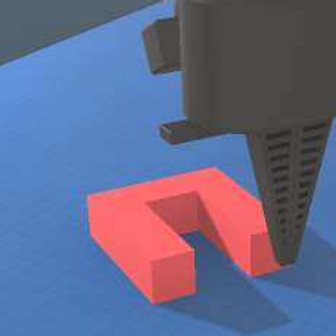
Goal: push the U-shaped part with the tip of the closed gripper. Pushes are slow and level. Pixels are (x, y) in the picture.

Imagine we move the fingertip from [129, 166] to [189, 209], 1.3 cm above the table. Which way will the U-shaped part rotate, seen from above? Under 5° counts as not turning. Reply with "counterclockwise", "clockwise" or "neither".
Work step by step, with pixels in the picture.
In the picture, it goes mostly right.
The center of mass is at [182, 226].
The push's line passes above the center of mass.
Pushing right, above the center of mass, turns it clockwise.
Answer: clockwise
